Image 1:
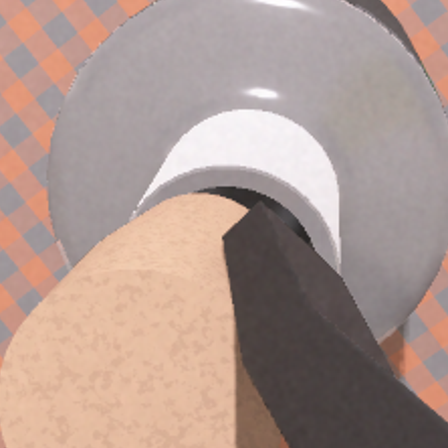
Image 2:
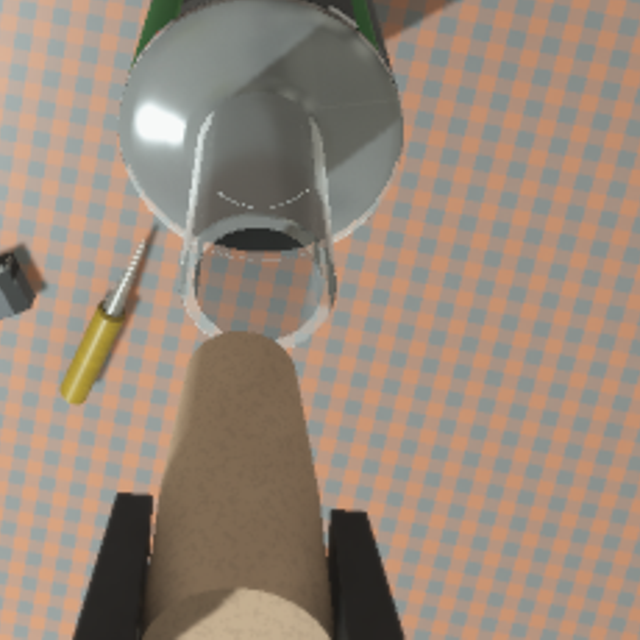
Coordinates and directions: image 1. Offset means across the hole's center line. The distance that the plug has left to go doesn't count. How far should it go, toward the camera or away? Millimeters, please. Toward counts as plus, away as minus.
-4.1 mm
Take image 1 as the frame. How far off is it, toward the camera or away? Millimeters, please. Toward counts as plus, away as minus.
+4.1 mm
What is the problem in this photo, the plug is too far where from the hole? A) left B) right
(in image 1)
A
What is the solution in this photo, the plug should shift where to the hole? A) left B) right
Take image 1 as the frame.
B
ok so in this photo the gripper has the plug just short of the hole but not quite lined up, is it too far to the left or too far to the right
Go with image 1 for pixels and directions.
too far to the left
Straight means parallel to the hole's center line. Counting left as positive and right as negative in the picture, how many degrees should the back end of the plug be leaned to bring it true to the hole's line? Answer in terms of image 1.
-2°
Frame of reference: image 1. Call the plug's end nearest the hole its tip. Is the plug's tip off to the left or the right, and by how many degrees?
The right, 2°
